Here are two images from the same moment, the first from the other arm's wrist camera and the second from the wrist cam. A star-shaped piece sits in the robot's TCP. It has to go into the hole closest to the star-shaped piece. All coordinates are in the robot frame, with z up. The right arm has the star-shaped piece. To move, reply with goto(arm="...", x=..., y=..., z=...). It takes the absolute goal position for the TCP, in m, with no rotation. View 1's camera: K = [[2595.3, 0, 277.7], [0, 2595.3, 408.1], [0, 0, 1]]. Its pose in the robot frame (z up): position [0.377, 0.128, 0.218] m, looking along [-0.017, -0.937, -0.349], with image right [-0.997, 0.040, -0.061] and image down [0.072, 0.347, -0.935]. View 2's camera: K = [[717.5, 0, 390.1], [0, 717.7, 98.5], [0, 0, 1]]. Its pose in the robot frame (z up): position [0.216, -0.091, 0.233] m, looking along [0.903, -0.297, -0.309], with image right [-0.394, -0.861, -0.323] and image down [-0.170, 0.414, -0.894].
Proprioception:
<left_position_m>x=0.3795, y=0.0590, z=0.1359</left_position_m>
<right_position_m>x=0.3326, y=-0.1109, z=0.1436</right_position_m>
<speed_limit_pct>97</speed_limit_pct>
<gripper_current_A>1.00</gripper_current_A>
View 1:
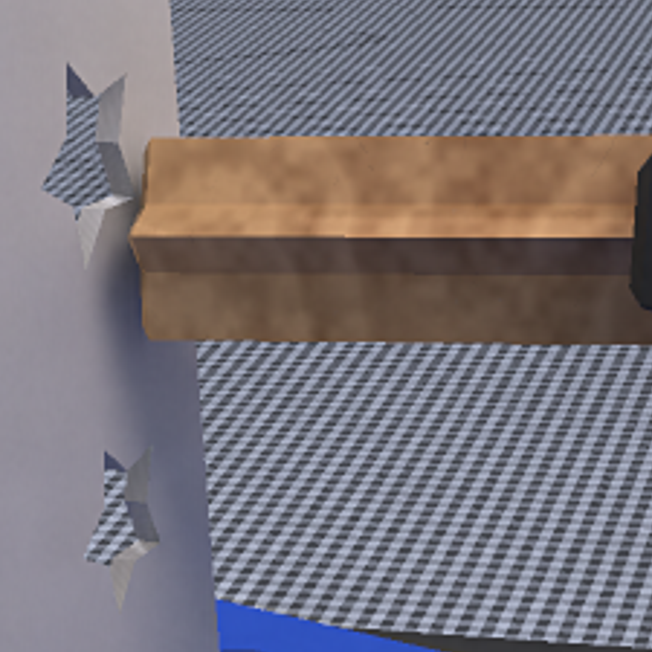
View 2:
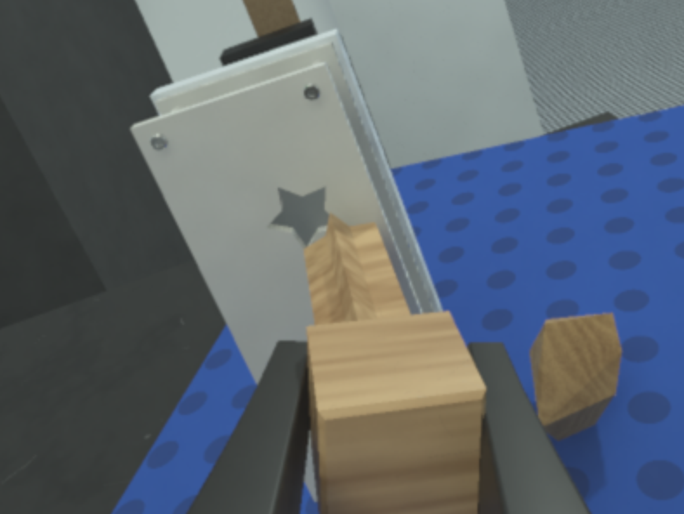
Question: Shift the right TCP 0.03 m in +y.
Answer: goto(arm="right", x=0.3326, y=-0.0809, z=0.1436)
